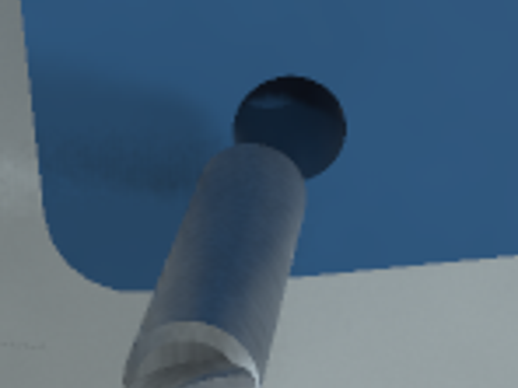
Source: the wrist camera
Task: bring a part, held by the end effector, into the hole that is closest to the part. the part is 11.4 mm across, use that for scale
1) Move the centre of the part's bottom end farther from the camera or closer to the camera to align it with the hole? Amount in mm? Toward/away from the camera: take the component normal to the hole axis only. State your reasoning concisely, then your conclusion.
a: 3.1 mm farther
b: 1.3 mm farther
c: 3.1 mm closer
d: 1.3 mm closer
Leading end at (253, 191), hole at (289, 130)
Gap along the axis ≈ 7.0 mm
Pushed straight in, it lands at (248, 167)
Its miss has a component of 26.5 px farther from the camera
Scale that way ≈ 8.65 px/mm
Offset = 26.5 / 8.65 = 3.1 mm
=> c
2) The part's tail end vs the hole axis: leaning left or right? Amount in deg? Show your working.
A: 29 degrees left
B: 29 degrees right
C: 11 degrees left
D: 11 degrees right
Leading end at (253, 191)
30 mm back along its center line: (214, 313)
If it were straight, that would be at (278, 315)
The difference has a component of 62.0 px left
At about 11.17 px/mm, that's 62.0 / 11.17 = 5.6 mm
Its tail end leans asin(5.6 / 30) = 11° that way, so its leading end points right
=> C
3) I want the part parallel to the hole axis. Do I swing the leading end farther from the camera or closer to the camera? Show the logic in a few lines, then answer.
Leading end at (253, 191)
30 mm back along its center line: (214, 313)
If it were straight, that would be at (278, 315)
The difference has a component of 14.3 px closer to the camera
At about 10.2 px/mm, that's 14.3 / 10.2 = 1.4 mm
Its tail end leans asin(1.4 / 30) = 3° that way, so its leading end points farther from the camera
=> closer
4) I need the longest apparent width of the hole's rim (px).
114 px
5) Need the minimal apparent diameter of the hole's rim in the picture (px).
106 px
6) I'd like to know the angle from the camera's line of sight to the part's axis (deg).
22 degrees
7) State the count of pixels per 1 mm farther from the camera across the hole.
8.7
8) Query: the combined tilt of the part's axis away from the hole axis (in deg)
11 degrees
